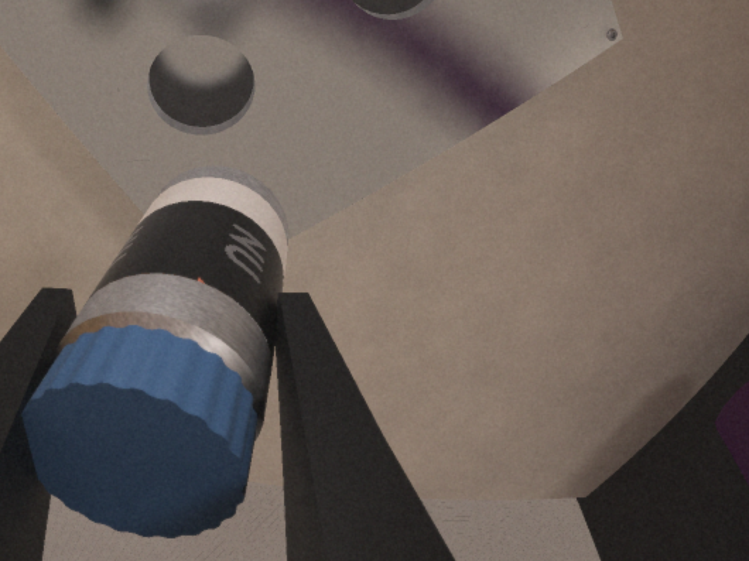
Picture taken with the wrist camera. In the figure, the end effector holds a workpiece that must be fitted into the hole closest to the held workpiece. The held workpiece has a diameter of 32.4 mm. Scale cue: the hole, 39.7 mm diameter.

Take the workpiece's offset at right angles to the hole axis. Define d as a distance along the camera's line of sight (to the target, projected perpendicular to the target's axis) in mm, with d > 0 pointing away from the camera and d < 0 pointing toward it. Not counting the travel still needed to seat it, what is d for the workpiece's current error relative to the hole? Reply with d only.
-1.4
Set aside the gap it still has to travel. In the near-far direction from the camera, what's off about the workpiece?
It's too near the camera.
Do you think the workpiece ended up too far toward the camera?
Yes
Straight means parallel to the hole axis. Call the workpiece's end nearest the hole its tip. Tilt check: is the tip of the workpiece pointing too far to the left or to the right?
right
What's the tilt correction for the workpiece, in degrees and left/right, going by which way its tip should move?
9.7° left
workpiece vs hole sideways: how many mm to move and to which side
6.2 mm, left
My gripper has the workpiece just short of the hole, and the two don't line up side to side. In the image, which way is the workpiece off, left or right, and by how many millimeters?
Right, 6.2 mm
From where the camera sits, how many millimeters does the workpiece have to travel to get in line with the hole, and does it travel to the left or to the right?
6.2 mm, to the left
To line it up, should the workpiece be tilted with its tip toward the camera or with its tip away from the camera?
Tilt it 9.5° with its tip toward the camera.
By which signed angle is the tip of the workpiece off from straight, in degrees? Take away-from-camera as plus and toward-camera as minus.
+9.5°
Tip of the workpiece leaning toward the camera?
No
